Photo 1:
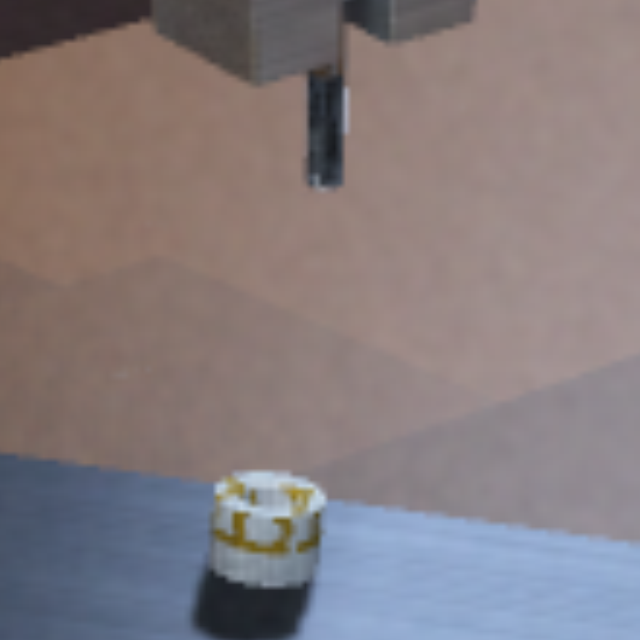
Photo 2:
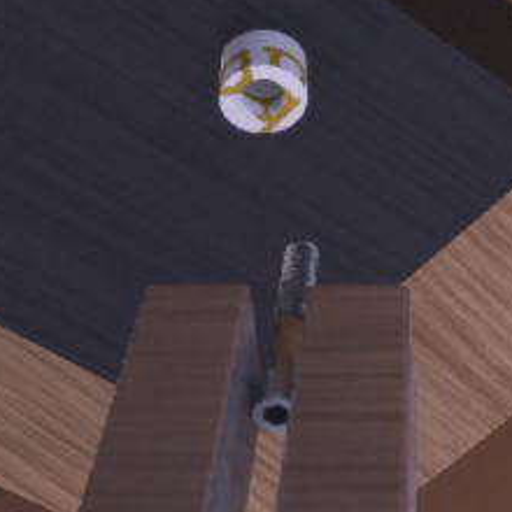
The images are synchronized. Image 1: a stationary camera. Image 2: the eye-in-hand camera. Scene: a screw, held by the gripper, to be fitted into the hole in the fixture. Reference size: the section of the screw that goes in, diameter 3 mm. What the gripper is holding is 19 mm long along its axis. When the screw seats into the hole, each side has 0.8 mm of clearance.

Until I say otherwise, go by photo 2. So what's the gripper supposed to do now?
Swing the screw's tail end 7° to the right, pivoting on its tip. Move the screw 3.5 mm to the left and 2.3 mm away from the viewer. Then guide it straight in.
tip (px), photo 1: [325, 182]
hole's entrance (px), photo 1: [270, 494]
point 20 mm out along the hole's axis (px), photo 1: [296, 254]
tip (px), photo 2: [302, 252]
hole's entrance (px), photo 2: [263, 99]
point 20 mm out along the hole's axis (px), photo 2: [262, 236]
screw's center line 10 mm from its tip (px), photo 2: [289, 333]
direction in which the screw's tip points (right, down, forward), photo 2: [0.00, -0.60, 0.80]
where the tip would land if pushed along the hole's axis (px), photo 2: [299, 81]
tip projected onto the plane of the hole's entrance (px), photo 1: [293, 477]
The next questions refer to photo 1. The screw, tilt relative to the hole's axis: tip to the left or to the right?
right
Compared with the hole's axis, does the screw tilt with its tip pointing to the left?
no
